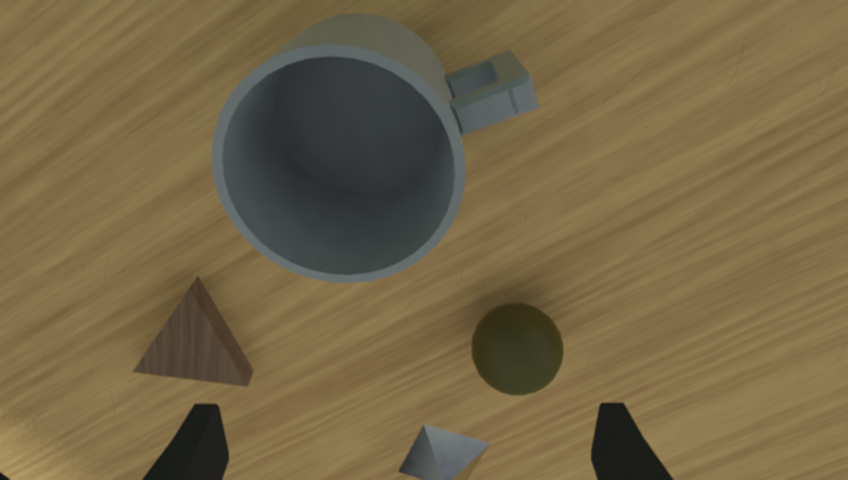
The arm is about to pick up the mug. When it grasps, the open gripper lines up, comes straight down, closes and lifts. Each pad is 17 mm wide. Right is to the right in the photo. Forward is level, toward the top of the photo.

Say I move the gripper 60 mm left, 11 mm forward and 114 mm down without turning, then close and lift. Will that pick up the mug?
Yes.

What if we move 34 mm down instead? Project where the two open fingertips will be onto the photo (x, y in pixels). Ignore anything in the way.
(261, 335) and (561, 335)
